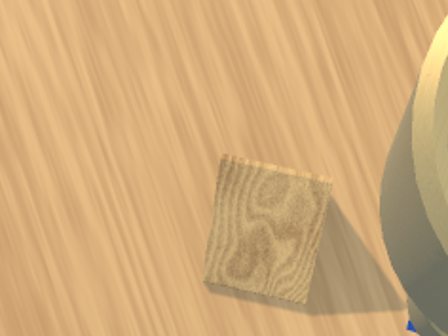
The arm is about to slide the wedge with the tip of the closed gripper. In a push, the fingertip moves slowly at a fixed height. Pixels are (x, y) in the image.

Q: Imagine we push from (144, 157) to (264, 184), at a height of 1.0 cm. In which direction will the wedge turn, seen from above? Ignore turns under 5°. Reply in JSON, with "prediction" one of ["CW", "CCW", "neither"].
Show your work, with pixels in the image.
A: In the image, it goes mostly right.
The center of mass is at (269, 218).
The push's line passes above the center of mass.
Pushing right, above the center of mass, turns it clockwise.
Answer: {"prediction": "CW"}
